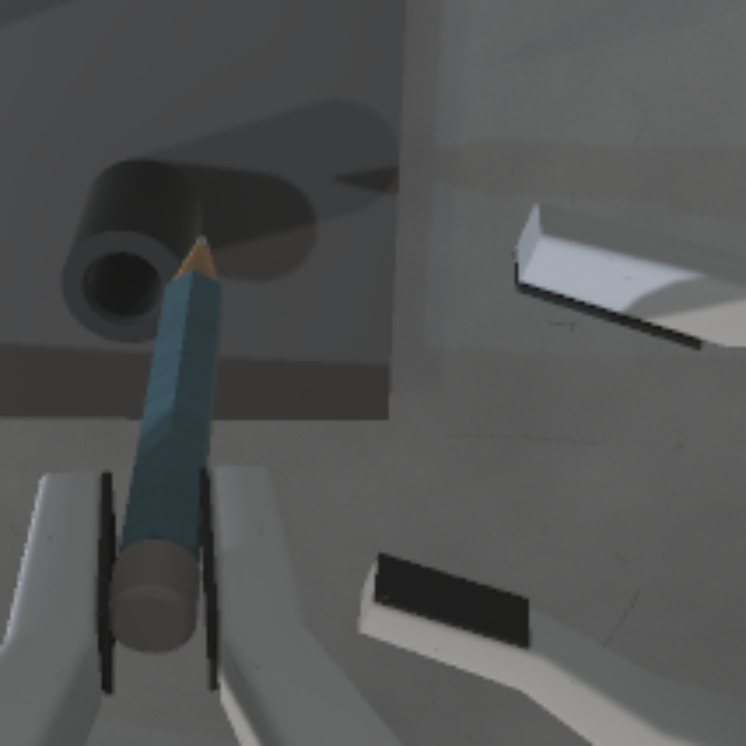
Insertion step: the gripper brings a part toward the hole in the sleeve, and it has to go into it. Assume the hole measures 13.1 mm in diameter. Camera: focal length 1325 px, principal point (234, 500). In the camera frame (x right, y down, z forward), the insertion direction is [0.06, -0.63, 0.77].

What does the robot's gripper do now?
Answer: Swing the part's tail end 4 degrees away from the camera, pivoting on its leading end. Shift the part 11.4 mm left and 13.3 mm away from the camera. Then slide it straight in.
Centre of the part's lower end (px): (202, 238)
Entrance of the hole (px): (124, 288)
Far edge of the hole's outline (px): (118, 319)
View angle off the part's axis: 25 degrees
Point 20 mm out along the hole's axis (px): (109, 349)
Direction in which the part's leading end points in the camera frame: [0.04, -0.58, 0.81]
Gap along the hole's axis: 0.2 mm
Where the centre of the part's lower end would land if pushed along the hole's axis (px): (202, 237)
